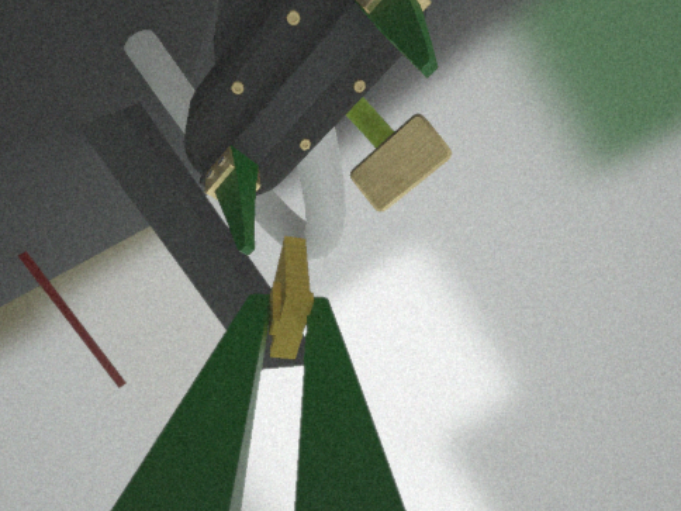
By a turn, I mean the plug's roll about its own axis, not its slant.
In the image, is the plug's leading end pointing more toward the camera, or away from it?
Away
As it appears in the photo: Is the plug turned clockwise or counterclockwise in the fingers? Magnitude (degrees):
11.8 deg clockwise
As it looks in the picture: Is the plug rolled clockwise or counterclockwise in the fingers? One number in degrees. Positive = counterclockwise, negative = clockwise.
-11.8
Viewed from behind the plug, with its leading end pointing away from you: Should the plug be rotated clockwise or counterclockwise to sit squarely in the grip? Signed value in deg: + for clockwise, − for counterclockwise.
-11.8
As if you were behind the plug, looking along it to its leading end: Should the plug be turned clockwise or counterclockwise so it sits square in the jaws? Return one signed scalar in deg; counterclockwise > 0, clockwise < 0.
11.8
